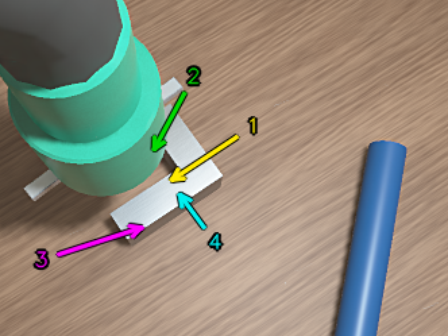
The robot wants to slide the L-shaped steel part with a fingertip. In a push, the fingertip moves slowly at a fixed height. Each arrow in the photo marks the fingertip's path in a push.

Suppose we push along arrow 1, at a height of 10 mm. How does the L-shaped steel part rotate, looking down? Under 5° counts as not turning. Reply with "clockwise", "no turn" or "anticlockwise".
no turn
